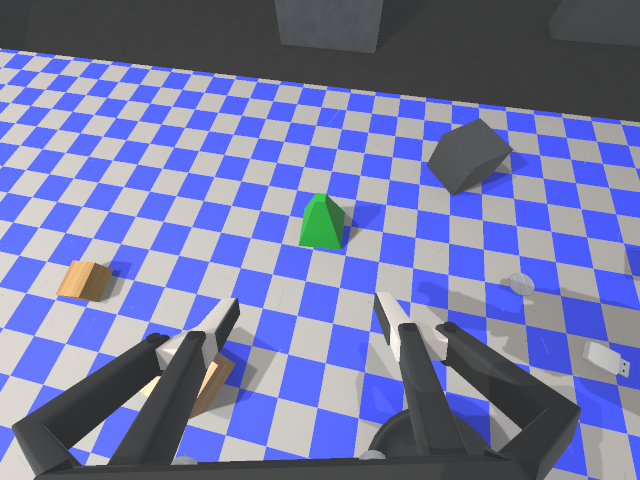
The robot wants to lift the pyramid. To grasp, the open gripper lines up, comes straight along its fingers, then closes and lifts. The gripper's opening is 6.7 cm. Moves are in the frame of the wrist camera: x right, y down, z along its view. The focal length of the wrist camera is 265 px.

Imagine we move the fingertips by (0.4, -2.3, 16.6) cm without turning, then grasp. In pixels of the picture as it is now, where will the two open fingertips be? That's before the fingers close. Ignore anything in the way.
(288, 248) and (347, 245)

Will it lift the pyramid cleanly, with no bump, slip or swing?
No

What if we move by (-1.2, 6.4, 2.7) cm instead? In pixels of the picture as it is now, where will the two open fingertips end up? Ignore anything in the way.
(232, 400) and (344, 397)

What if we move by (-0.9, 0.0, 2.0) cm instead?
(233, 297) and (350, 292)

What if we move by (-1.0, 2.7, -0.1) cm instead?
(219, 361) and (355, 356)

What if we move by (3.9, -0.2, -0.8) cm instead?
(317, 305) and (461, 299)
